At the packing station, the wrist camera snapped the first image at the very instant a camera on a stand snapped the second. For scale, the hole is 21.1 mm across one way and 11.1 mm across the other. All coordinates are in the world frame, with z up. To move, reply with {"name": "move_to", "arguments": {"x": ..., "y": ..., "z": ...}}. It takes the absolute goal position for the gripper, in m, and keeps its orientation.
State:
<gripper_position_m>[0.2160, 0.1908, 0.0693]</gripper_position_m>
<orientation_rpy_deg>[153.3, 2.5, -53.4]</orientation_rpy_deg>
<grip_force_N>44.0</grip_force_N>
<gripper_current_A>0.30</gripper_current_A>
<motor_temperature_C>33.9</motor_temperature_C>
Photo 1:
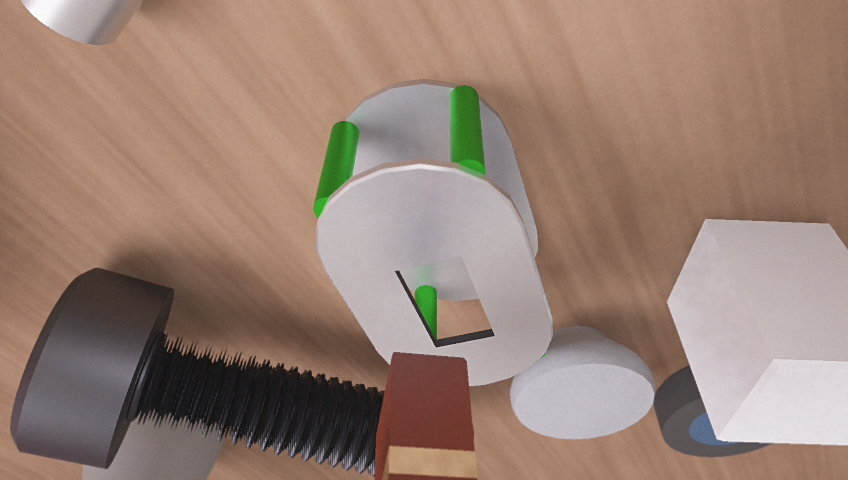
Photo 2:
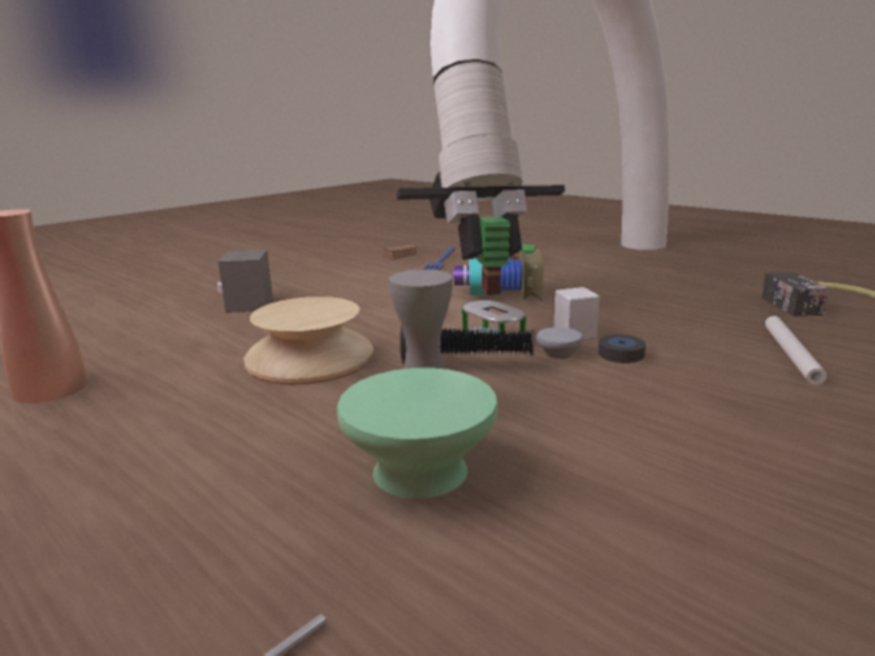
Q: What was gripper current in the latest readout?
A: 0.30 A
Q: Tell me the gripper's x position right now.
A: 0.2160
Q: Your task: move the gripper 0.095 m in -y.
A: {"name": "move_to", "arguments": {"x": 0.2160, "y": 0.0958, "z": 0.0693}}
